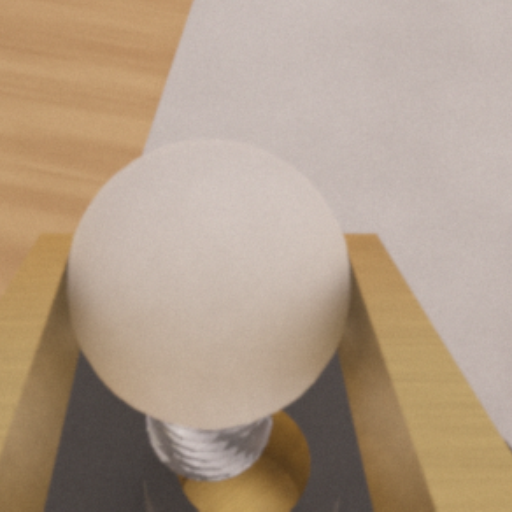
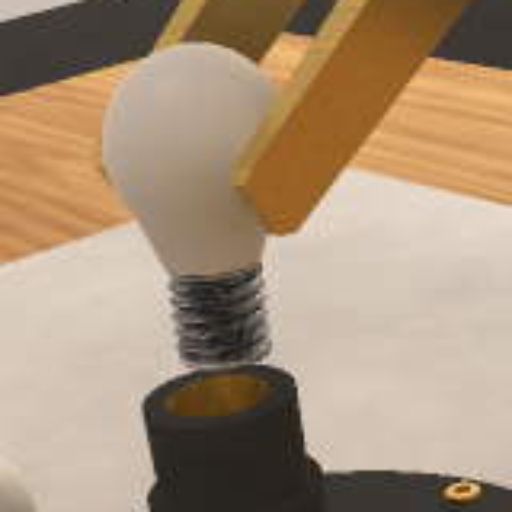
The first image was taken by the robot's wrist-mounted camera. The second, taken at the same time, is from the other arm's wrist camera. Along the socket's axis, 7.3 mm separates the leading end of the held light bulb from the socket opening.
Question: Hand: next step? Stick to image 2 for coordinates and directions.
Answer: Swing the held light bulb's back end 2.1° left, pivoting on its leading end. Shift the held light bulb 2.0 mm left and 3.5 mm to the far side. Then slide it straight in.
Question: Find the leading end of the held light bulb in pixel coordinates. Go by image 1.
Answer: [208, 423]
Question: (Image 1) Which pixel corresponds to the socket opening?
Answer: [243, 459]
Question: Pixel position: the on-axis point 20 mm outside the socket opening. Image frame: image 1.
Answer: [247, 371]
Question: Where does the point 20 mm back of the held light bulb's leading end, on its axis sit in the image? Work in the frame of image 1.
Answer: [208, 334]
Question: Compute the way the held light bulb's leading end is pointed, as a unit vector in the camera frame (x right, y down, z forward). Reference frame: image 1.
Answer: [0.00, 0.66, 0.75]
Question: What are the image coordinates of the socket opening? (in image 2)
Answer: [218, 395]
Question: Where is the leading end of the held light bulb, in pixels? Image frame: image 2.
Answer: [225, 355]
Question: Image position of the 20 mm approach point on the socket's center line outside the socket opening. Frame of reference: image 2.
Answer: [195, 265]
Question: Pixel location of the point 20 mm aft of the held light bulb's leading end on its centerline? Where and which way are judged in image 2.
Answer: [207, 217]
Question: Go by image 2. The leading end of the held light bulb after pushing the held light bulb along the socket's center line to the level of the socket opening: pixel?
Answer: [233, 402]
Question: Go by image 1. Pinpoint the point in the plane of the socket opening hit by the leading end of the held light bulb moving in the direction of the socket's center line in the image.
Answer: [208, 453]
